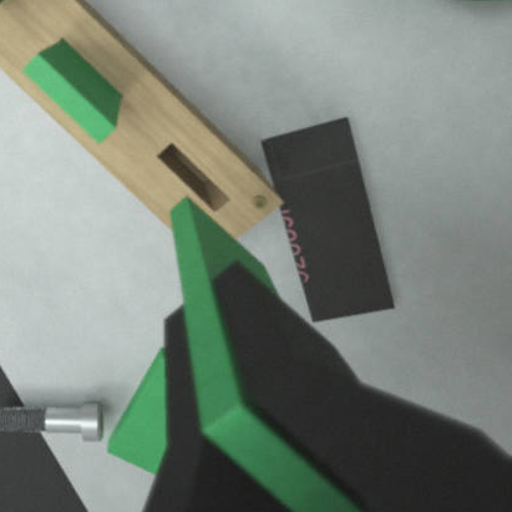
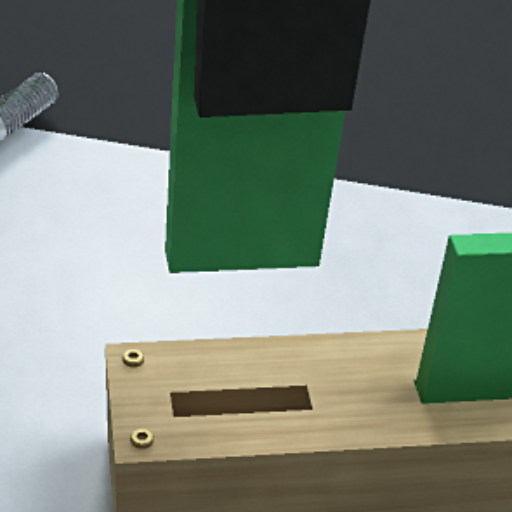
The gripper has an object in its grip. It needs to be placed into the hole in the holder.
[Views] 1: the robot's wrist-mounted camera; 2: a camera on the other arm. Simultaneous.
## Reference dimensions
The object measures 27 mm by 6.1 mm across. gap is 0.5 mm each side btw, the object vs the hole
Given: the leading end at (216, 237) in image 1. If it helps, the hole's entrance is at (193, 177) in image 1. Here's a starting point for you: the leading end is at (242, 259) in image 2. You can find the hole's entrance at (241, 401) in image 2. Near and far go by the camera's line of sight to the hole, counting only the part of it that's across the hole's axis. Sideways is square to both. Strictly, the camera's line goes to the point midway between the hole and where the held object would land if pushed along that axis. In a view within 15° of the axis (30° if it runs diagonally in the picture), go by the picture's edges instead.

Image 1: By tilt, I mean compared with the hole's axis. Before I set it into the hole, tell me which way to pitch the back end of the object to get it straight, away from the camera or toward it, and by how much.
Away from the camera by 2°

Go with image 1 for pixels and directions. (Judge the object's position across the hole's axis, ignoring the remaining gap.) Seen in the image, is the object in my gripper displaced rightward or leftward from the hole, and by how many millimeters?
Rightward, 1.0 mm

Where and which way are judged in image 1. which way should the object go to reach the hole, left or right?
left

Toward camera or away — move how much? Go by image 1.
1.8 mm toward the camera.

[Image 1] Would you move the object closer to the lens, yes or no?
Yes
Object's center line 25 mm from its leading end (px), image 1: (237, 298)
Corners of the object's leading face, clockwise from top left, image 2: (164, 251), (312, 245), (319, 267), (169, 274)
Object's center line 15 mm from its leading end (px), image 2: (249, 190)
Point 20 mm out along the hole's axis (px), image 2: (247, 325)
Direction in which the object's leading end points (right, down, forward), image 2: [-0.08, 0.69, 0.72]
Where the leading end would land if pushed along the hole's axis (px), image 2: (231, 401)
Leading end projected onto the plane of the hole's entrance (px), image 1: (198, 181)
